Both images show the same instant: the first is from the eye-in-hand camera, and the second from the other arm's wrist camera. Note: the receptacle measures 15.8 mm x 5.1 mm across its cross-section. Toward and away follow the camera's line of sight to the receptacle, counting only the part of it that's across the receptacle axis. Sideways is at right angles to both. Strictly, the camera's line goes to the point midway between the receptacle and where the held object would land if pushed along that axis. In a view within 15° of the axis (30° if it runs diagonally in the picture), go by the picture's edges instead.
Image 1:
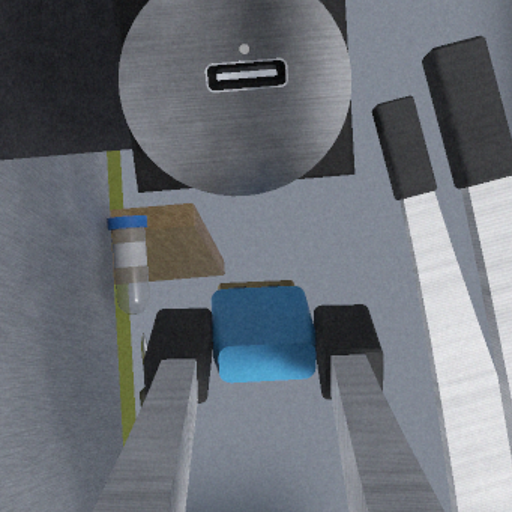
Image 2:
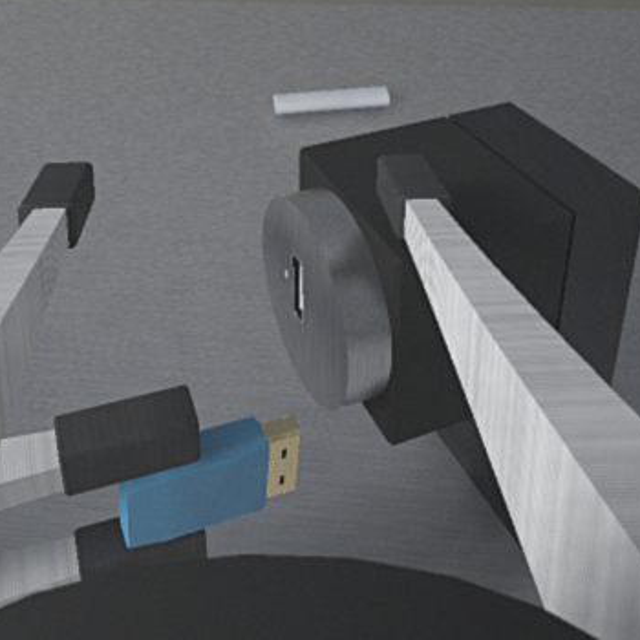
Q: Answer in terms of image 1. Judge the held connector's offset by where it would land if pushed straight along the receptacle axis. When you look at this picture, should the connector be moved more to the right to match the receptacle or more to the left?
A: left
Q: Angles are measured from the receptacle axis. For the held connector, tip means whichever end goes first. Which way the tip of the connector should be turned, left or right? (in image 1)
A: It should be turned to the right.
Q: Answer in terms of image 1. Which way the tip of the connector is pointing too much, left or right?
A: It points too much to the left.
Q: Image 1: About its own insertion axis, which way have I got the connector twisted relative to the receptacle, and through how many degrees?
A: Clockwise, through 4 degrees.
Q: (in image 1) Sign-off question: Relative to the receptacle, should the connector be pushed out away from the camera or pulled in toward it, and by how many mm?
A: In toward the camera, 40 mm
